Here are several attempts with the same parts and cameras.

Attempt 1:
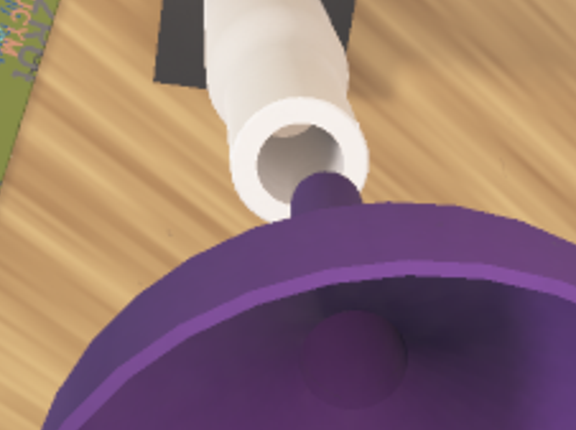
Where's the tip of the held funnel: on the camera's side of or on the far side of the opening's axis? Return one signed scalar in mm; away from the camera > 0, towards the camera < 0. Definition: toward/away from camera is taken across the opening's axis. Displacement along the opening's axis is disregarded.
-0.2
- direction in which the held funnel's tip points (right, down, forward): [-0.09, -0.34, 0.94]
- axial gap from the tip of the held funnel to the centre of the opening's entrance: 17.3 mm

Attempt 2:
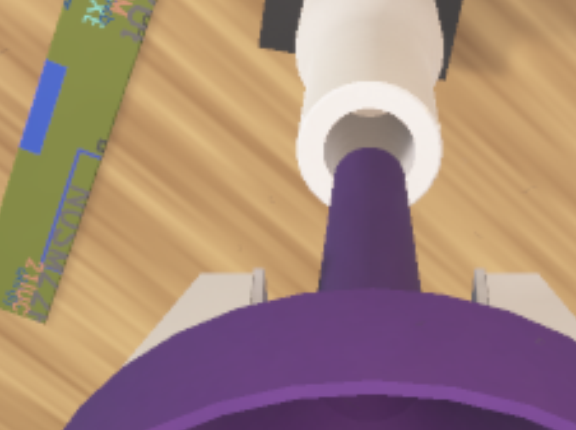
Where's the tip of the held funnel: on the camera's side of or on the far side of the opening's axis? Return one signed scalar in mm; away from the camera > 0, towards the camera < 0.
0.0
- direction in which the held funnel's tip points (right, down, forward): [0.00, -0.43, 0.90]
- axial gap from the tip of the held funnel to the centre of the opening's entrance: 9.9 mm

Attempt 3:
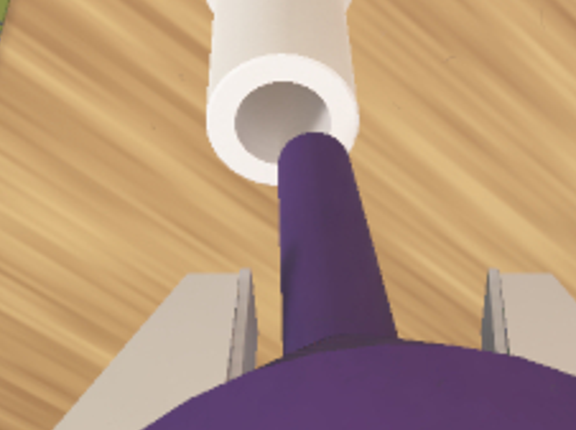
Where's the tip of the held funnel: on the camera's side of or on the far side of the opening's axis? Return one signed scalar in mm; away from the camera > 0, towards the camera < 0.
2.4
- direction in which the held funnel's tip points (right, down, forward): [-0.10, -0.49, 0.86]
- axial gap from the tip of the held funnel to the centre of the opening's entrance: 6.0 mm

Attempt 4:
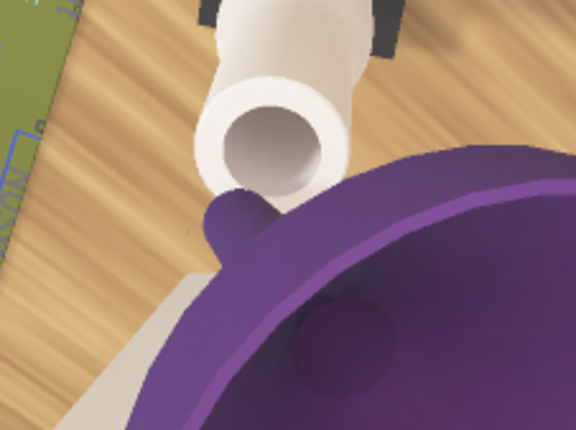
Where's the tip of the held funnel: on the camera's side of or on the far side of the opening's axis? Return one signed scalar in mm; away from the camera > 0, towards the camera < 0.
9.0
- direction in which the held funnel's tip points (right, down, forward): [-0.31, -0.26, 0.91]
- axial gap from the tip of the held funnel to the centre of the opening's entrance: 2.9 mm

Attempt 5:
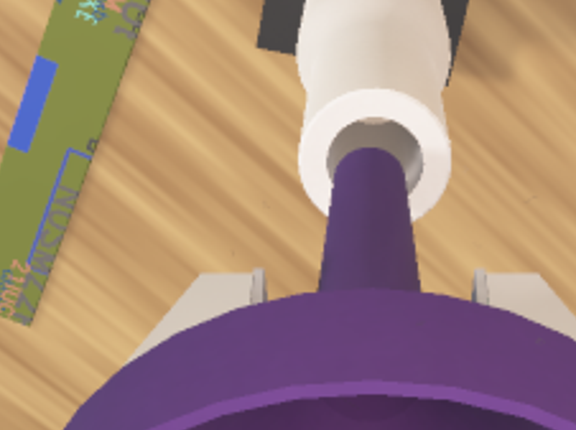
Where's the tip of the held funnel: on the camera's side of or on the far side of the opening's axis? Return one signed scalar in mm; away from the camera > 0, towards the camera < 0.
1.5
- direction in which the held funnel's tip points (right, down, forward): [0.00, -0.43, 0.90]
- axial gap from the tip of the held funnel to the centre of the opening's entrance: 2.2 mm

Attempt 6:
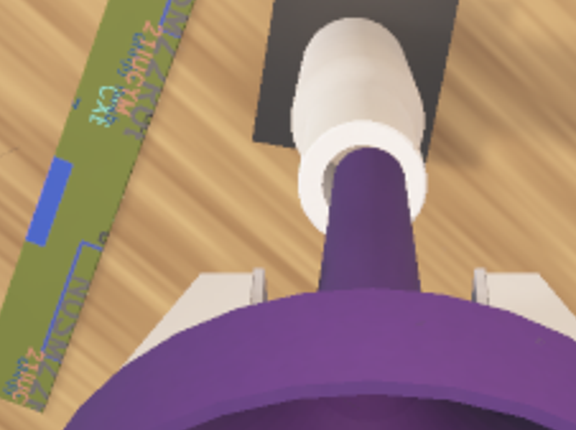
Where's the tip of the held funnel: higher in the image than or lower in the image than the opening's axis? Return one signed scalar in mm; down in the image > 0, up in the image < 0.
-7.4
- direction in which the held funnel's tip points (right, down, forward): [0.00, -0.43, 0.90]
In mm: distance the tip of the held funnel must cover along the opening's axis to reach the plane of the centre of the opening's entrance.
Can't tell exactly when looking along the axis: about 12 to 30 mm. A look from the side would settle it.

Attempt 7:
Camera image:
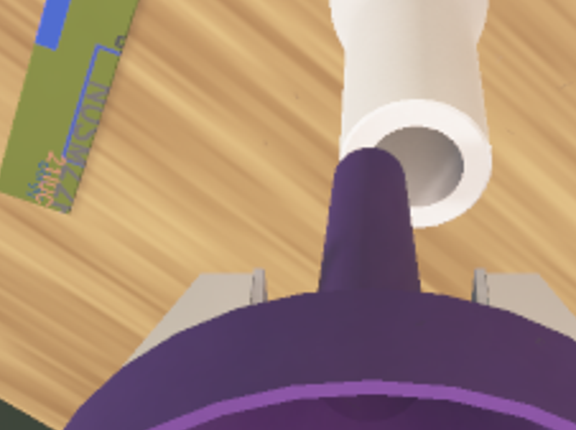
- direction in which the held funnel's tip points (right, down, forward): [0.00, -0.43, 0.90]
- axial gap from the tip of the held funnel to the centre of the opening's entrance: 2.9 mm

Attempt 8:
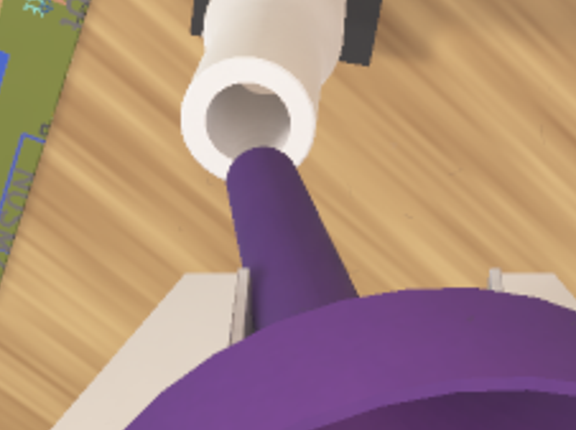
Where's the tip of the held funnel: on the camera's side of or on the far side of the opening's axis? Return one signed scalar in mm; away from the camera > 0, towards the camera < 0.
-1.9
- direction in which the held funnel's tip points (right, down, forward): [-0.21, -0.43, 0.88]
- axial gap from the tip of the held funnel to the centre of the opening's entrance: 23.5 mm
